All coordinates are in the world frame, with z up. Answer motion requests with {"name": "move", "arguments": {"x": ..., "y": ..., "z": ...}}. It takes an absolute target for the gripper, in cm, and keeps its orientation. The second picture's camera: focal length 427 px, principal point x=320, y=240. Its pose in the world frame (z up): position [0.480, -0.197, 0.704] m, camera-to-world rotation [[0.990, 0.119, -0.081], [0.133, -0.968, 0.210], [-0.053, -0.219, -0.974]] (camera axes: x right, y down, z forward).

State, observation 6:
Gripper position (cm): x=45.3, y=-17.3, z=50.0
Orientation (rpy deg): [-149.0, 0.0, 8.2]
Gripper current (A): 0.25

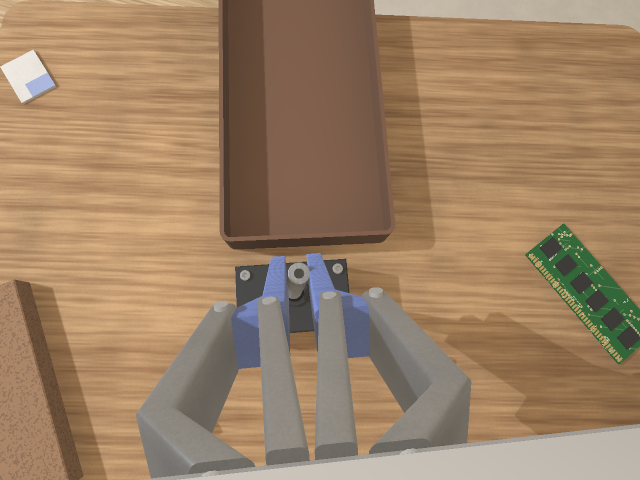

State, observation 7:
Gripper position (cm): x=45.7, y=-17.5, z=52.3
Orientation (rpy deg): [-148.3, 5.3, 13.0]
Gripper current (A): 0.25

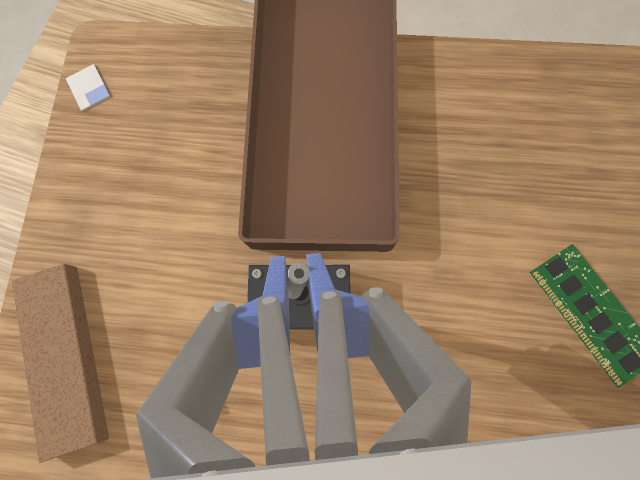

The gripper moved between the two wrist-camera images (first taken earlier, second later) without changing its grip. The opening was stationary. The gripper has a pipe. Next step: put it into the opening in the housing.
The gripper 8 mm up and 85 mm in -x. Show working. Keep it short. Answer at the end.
Now at x=45.7, y=-17.5, z=52.3
Move by x=-8.5, y=0.0, z=0.8
x: 45.7 - 8.5 = 37.2
y: -17.5 + 0.0 = -17.5
z: 52.3 + 0.8 = 53.1
So: {"name": "move", "arguments": {"x": 37.2, "y": -17.5, "z": 53.1}}

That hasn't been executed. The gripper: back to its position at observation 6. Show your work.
Now at x=45.7, y=-17.5, z=52.3
Move by x=-0.4, y=0.2, z=-2.3
x: 45.7 - 0.4 = 45.3
y: -17.5 + 0.2 = -17.3
z: 52.3 - 2.3 = 50.0
So: {"name": "move", "arguments": {"x": 45.3, "y": -17.3, "z": 50.0}}
